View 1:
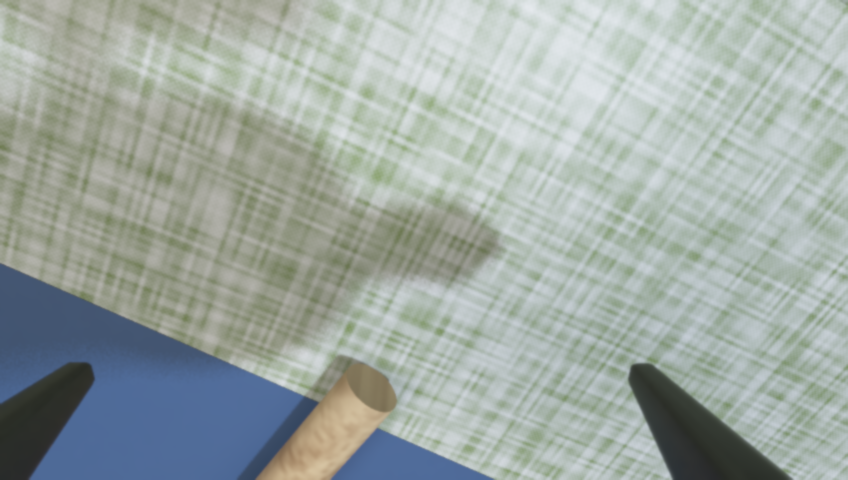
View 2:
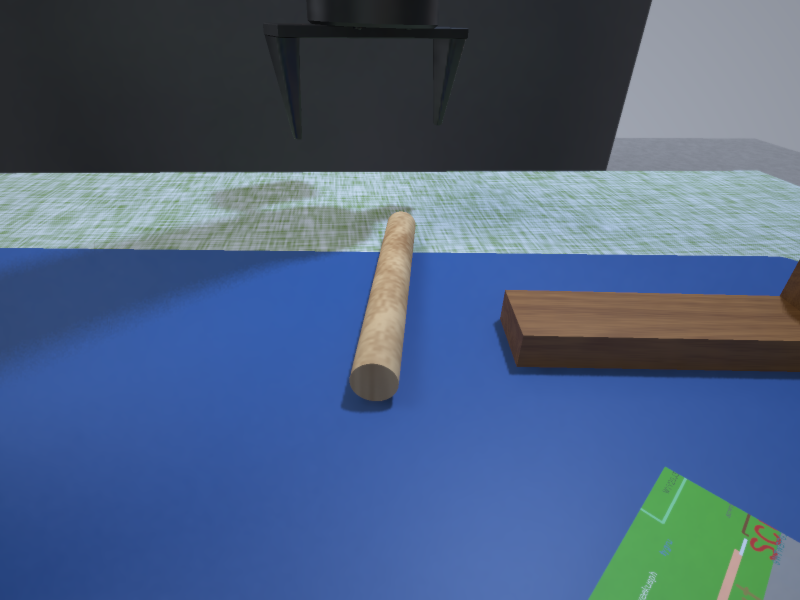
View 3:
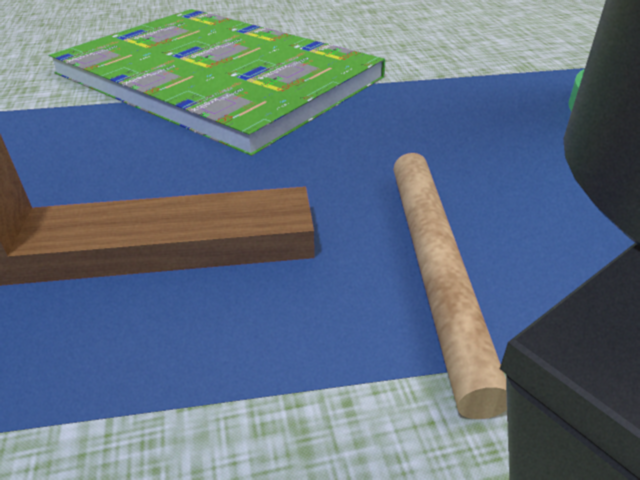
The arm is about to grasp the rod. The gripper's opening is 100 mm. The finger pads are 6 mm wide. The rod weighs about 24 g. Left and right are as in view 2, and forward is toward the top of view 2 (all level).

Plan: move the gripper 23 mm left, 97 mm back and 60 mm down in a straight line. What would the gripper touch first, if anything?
The rod
